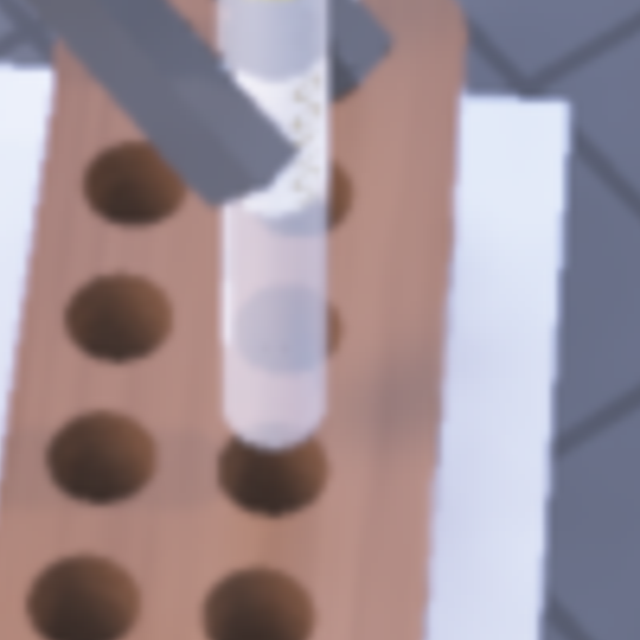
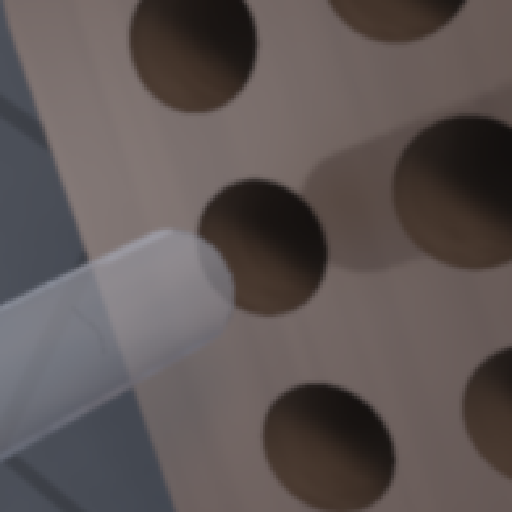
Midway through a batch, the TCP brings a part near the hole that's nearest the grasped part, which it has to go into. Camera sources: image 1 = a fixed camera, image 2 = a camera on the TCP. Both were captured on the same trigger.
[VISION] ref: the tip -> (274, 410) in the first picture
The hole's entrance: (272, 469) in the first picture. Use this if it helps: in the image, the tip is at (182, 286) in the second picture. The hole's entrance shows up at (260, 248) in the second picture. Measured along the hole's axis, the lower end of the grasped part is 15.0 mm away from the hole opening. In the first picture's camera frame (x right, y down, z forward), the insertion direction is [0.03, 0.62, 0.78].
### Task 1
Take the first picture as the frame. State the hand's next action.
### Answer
It's lined up and straight, so slide it straight in.

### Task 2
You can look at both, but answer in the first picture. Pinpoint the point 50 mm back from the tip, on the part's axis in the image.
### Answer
(273, 195)

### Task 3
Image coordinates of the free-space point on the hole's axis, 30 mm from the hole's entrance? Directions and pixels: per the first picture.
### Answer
(272, 347)

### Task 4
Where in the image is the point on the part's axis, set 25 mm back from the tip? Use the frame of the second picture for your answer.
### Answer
(43, 360)

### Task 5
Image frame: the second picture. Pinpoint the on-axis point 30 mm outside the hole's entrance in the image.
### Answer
(105, 330)

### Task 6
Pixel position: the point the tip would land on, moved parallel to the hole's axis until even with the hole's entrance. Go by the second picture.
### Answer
(256, 247)

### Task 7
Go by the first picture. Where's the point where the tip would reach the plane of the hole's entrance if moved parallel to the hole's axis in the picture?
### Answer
(274, 470)
